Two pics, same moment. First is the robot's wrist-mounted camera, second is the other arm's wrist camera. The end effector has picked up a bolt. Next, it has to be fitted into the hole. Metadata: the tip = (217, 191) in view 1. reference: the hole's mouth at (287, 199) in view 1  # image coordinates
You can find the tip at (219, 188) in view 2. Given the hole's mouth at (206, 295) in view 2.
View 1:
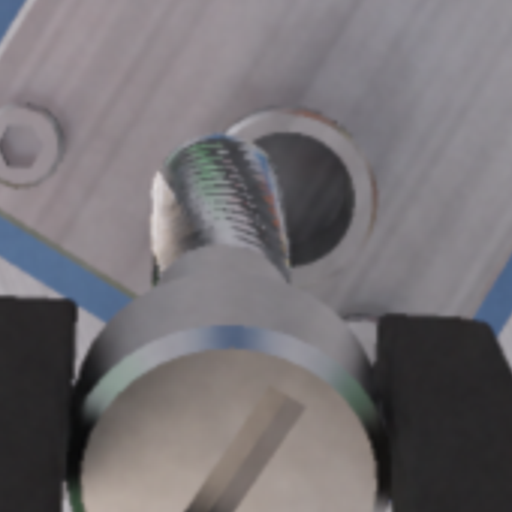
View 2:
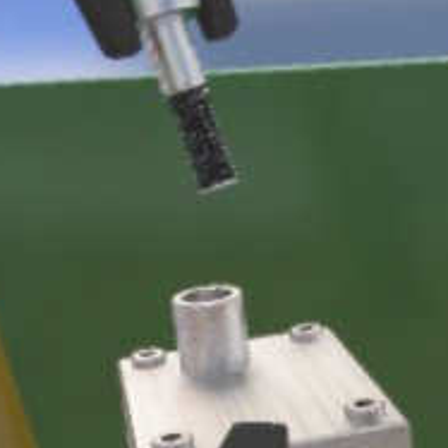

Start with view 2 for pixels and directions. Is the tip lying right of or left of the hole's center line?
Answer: Right

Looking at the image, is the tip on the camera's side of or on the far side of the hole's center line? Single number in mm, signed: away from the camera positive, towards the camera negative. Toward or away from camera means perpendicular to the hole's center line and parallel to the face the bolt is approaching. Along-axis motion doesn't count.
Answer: 1.4

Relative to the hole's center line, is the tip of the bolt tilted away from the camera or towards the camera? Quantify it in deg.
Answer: Towards, 13°

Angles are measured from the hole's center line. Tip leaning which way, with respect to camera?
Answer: Toward the camera.

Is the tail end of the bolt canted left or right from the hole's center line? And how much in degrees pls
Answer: Left, 12°

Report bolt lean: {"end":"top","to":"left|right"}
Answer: {"end":"top","to":"left"}

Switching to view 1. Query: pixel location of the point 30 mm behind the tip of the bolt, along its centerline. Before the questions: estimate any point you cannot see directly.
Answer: (225, 411)

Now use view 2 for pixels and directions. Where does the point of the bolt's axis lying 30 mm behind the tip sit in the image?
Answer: (162, 24)

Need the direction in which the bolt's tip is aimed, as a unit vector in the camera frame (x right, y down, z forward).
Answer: [0.33, 0.94, 0.05]

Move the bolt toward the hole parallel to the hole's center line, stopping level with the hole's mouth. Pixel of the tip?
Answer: (231, 290)

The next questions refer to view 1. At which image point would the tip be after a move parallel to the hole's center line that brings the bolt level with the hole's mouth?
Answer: (223, 176)
